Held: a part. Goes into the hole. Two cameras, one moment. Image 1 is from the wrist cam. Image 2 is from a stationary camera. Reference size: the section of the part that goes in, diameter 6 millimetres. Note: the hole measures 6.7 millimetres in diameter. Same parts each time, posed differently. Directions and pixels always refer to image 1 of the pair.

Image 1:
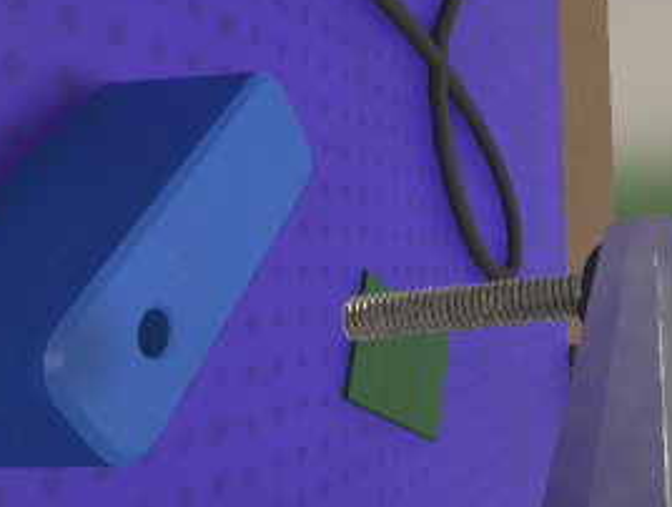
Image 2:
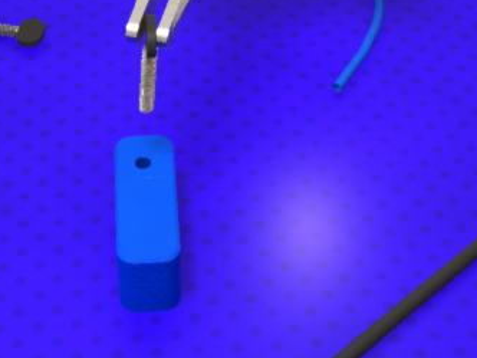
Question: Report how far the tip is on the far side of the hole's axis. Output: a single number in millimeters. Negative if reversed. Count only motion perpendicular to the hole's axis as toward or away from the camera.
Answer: -2.0

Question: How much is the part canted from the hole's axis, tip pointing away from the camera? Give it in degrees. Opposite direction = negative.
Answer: 2

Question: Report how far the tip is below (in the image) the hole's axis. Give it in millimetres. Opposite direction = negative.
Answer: -1.1

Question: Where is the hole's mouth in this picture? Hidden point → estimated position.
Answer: (157, 333)

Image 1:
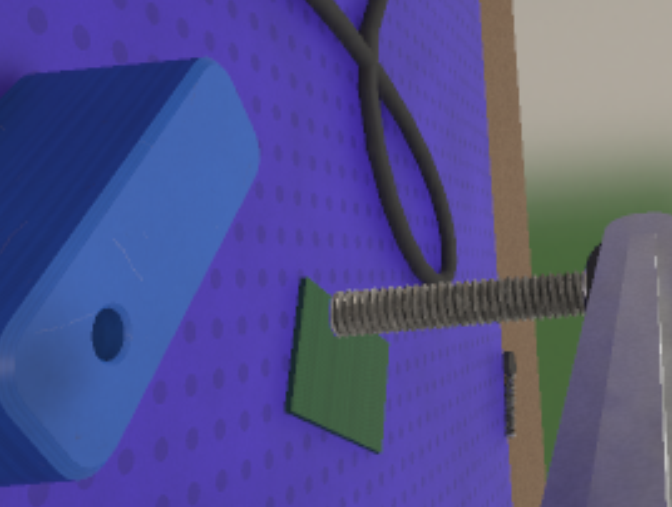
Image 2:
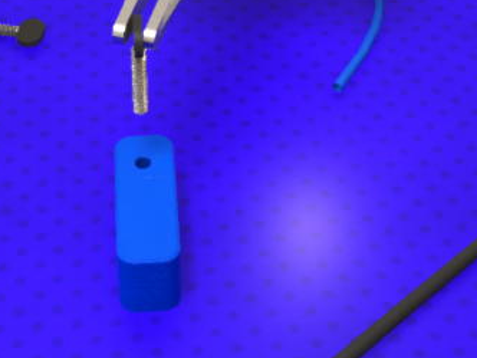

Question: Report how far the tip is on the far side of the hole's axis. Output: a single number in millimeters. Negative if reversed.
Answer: 0.0

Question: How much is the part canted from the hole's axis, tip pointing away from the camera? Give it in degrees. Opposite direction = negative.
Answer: 0

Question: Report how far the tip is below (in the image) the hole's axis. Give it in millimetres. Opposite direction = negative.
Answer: 0.0

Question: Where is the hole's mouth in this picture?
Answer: (112, 334)

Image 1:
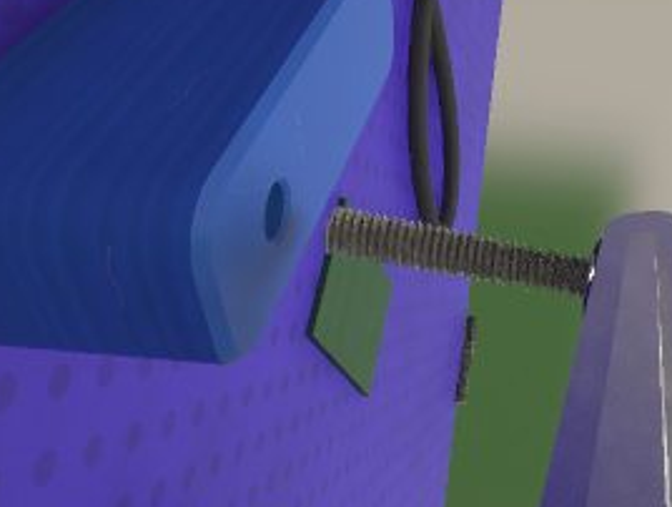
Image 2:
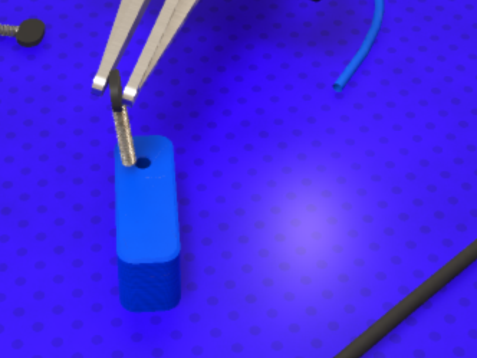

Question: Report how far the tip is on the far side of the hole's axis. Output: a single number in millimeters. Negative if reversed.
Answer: 6.6

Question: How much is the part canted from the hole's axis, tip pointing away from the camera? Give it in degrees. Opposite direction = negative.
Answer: -3

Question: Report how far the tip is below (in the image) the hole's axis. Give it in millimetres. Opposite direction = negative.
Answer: 1.5

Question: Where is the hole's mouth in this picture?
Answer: (278, 211)

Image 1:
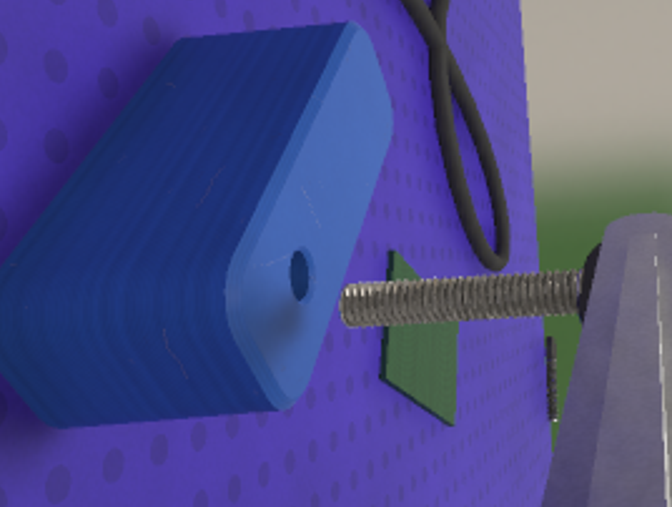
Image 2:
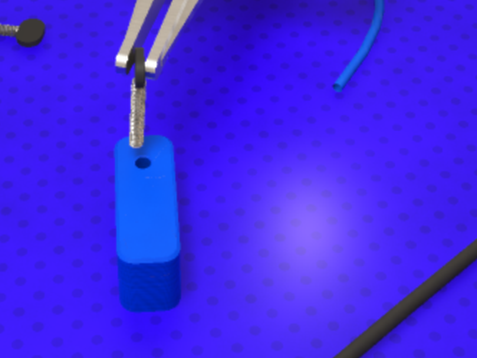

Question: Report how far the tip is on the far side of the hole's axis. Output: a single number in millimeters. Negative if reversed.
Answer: -1.2

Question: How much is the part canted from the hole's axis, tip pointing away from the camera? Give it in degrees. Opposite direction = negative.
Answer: 7

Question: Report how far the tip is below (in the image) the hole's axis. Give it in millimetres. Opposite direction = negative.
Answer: 4.6

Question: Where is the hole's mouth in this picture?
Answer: (303, 275)
